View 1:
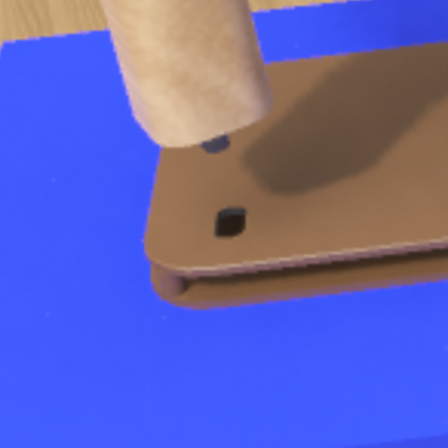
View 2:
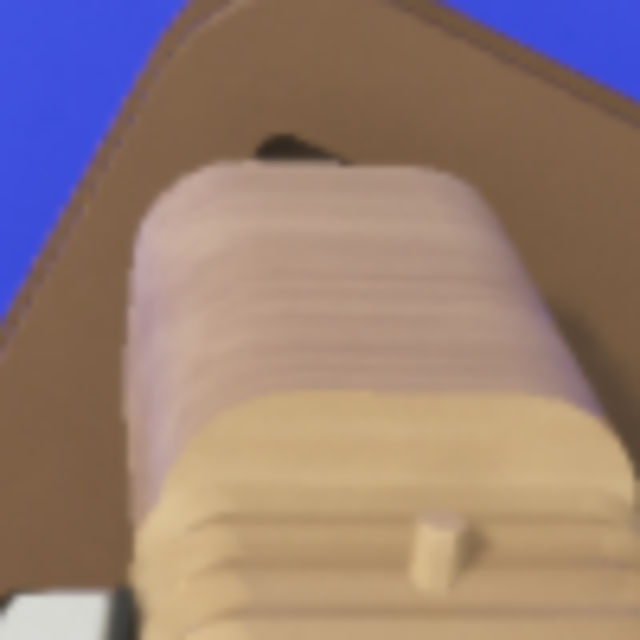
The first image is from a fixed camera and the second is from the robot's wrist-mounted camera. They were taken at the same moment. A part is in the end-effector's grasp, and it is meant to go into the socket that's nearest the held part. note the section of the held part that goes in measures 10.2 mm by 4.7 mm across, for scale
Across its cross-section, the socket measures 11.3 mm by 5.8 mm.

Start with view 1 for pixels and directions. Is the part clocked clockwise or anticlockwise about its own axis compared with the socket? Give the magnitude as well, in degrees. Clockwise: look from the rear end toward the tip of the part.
23° anticlockwise
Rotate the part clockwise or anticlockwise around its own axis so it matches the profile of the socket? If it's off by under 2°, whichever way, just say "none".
clockwise
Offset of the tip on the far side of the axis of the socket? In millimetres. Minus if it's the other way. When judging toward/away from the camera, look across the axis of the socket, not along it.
-2
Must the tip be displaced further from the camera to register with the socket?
yes
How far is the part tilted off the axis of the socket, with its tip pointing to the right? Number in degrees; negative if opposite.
4
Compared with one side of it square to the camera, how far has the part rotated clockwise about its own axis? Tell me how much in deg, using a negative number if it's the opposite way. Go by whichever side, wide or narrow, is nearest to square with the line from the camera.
-12
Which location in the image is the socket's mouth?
(230, 222)
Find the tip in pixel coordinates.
(212, 142)
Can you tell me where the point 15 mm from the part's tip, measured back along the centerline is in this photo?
(193, 69)
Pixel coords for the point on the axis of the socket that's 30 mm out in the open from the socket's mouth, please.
(203, 81)
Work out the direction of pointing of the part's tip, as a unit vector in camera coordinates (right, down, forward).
[0.17, 0.89, 0.43]
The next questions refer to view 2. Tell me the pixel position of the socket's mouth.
(314, 183)
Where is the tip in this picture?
(304, 277)
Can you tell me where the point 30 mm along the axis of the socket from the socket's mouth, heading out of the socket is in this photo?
(349, 372)
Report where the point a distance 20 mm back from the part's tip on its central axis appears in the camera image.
(342, 412)
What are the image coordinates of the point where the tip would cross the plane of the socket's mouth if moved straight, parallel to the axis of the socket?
(287, 169)
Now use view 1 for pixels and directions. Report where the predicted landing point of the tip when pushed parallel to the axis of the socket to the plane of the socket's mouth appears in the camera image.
(229, 229)
